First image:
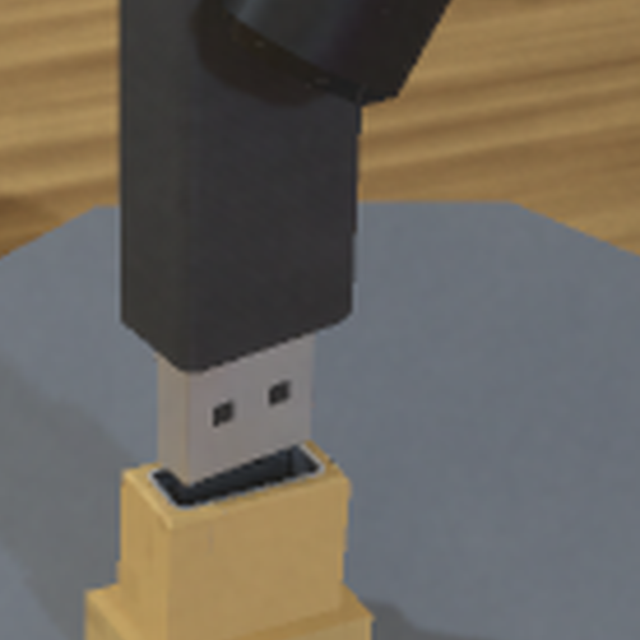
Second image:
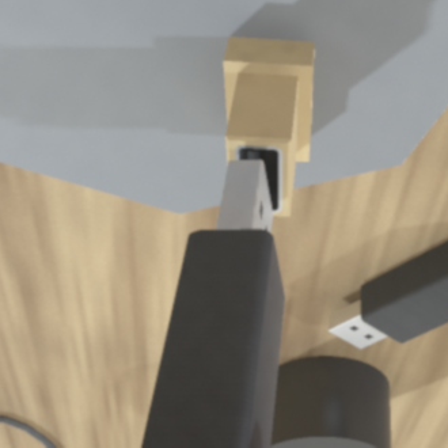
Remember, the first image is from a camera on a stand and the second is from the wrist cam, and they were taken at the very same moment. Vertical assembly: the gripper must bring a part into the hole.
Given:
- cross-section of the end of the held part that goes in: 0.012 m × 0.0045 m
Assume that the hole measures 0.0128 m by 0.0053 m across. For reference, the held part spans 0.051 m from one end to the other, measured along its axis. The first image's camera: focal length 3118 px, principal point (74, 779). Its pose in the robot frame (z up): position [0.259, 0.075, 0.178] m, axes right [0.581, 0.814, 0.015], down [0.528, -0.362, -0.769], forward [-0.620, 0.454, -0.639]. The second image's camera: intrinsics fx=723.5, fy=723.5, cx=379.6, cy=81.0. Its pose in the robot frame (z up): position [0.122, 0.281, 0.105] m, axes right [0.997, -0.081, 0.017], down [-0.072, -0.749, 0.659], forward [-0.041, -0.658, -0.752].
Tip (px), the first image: (233, 450)
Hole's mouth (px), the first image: (236, 472)
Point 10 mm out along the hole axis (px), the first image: (242, 365)
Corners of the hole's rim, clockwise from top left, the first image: (149, 474), (291, 437), (322, 470), (180, 508)
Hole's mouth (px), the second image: (259, 180)
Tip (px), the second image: (251, 187)
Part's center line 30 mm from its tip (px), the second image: (216, 413)
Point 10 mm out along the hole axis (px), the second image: (250, 240)
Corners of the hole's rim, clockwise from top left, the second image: (238, 147), (278, 149), (278, 210), (241, 209)
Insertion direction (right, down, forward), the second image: [-0.02, -0.66, 0.75]
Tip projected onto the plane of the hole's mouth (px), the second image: (253, 179)
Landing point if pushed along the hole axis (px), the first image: (233, 466)
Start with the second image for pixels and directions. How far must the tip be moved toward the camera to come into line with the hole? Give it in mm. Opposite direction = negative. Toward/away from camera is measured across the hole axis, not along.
0.0
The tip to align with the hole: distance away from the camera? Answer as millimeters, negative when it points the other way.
0.0
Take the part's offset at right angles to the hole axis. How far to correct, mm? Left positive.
-0.9 mm
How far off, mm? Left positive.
0.9 mm
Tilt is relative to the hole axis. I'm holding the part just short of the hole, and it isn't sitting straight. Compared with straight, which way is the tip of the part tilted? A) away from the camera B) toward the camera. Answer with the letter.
B
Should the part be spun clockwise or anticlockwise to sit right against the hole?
clockwise
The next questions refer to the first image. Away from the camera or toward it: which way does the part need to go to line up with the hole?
toward
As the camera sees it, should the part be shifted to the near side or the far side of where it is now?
the near side
